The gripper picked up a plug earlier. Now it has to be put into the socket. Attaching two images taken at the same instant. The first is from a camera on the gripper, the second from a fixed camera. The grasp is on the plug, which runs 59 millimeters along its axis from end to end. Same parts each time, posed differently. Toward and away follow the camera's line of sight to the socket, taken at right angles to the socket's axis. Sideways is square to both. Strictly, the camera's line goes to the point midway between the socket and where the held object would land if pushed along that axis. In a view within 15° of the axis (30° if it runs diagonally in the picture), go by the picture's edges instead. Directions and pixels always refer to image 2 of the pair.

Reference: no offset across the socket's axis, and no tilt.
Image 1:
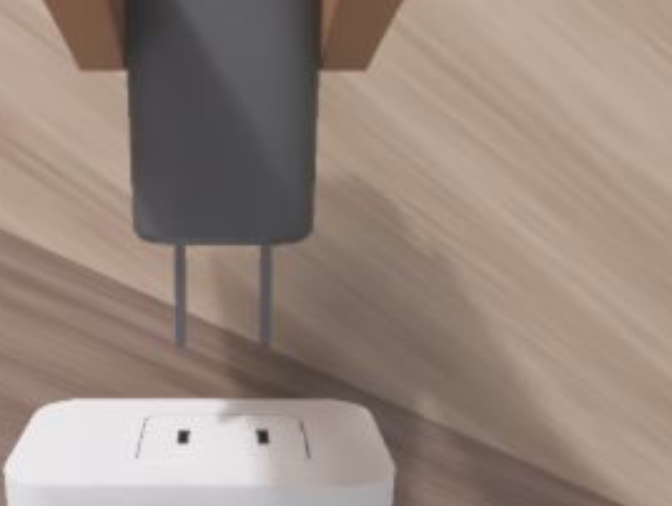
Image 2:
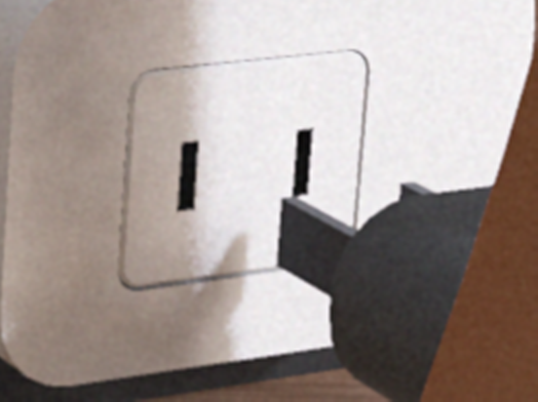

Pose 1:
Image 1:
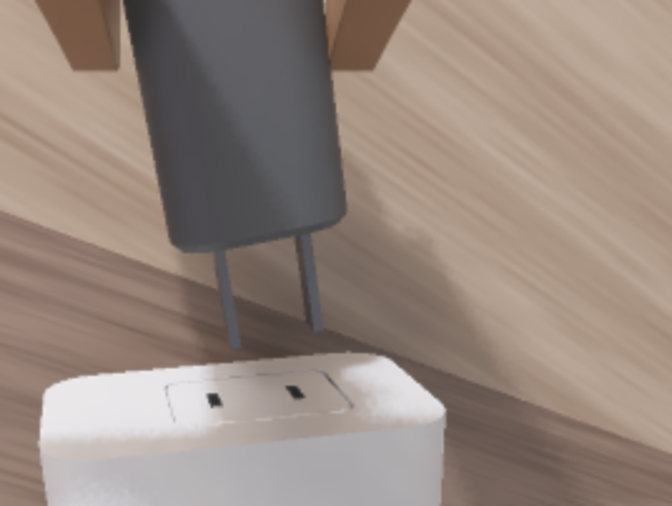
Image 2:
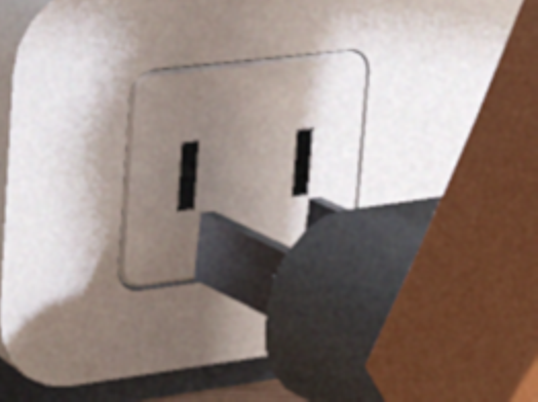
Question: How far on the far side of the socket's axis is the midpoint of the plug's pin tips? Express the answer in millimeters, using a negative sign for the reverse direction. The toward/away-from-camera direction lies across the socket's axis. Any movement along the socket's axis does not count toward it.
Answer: -2
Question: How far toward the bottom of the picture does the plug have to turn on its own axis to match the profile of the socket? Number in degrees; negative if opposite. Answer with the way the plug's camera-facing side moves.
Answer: 2
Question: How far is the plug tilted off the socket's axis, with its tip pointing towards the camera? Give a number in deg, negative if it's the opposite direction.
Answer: 6
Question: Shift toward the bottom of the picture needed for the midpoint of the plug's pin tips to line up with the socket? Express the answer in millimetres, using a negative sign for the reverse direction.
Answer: -5

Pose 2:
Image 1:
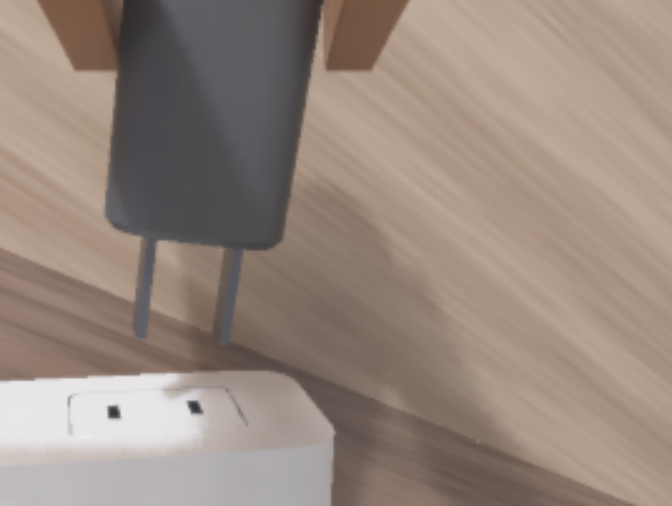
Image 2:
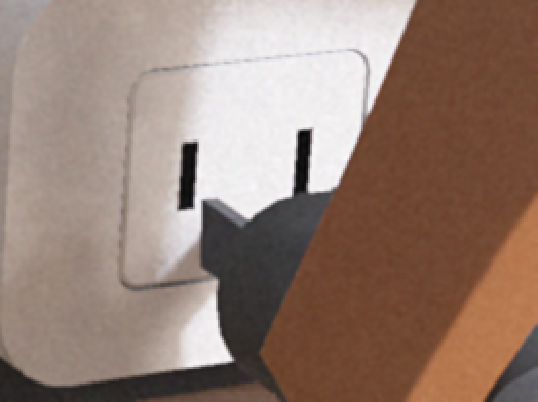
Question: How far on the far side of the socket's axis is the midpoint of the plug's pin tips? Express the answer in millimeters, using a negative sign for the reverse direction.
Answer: -3
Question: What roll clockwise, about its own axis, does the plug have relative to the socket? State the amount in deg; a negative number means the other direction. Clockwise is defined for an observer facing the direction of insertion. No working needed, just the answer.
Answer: -2
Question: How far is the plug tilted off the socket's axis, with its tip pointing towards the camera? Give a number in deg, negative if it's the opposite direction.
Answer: -8
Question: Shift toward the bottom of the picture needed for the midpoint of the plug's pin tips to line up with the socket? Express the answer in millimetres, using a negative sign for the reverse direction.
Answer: -3

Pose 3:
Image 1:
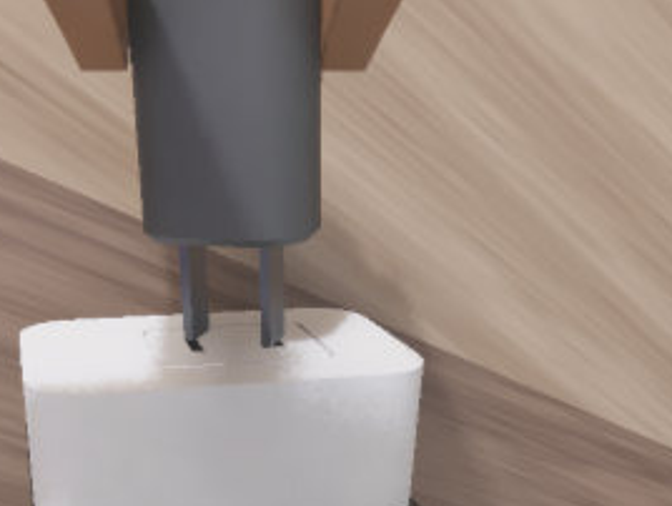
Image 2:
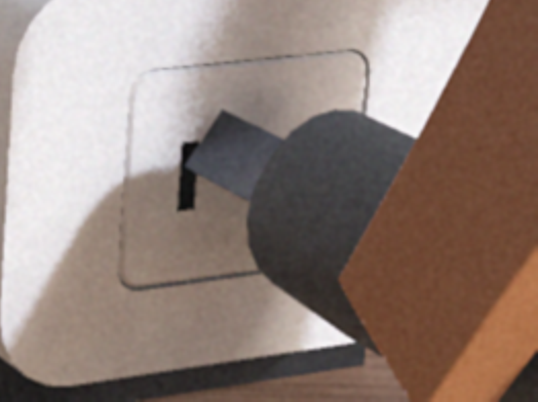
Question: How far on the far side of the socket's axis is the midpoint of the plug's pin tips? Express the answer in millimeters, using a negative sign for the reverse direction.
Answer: 0
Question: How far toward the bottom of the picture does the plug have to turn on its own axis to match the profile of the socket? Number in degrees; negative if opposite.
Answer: 36
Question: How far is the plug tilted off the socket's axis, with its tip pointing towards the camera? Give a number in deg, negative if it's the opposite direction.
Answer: 2
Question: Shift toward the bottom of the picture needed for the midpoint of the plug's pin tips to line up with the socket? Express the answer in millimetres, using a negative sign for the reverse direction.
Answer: 0

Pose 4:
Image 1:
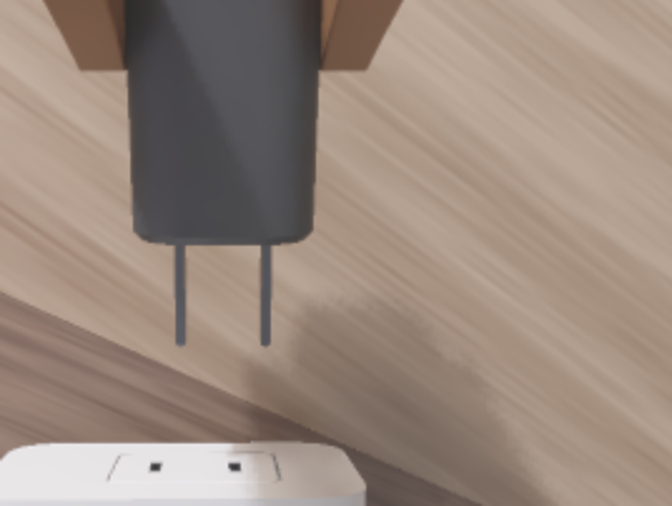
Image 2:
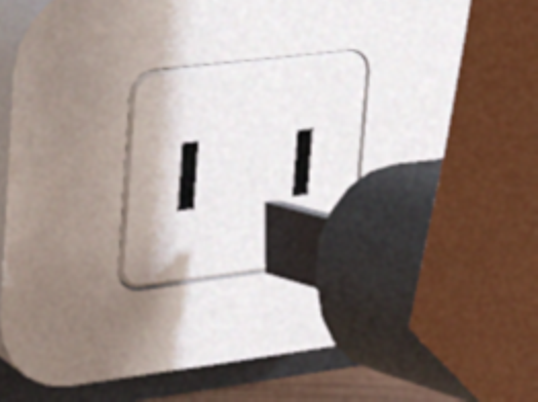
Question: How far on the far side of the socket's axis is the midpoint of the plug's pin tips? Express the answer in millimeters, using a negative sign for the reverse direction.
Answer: -5
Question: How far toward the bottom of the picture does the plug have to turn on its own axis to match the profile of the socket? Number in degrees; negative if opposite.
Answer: 1
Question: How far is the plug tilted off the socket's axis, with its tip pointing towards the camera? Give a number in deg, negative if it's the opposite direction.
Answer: -5

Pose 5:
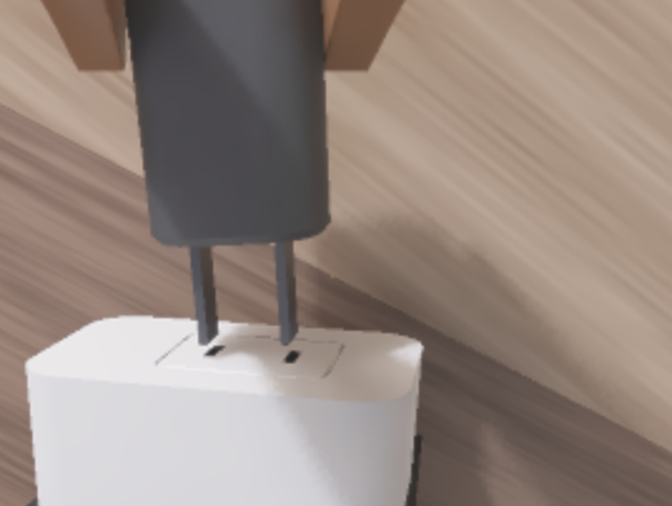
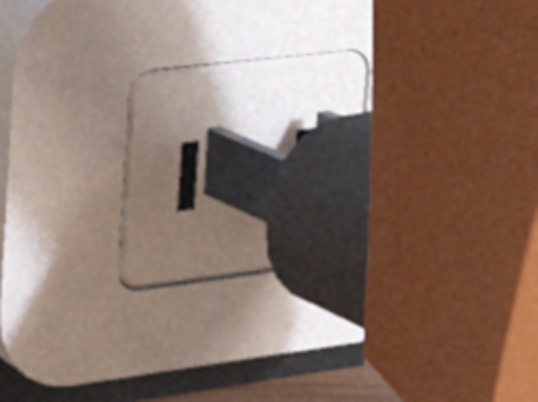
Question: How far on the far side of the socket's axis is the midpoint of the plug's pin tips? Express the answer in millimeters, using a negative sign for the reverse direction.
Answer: -1
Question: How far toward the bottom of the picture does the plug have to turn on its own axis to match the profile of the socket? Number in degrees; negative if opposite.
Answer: 0
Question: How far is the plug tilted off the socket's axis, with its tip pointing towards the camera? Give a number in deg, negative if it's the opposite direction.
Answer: 4
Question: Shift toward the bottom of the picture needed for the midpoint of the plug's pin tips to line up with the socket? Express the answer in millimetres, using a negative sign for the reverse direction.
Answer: 2
